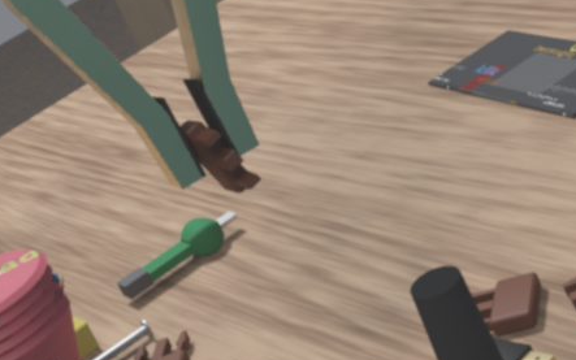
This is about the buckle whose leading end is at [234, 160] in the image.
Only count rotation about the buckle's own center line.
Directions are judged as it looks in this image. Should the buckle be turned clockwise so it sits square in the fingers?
Yes
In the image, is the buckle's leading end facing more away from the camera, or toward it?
Toward
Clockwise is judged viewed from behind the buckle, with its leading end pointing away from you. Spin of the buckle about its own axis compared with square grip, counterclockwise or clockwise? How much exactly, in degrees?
Clockwise, 15°
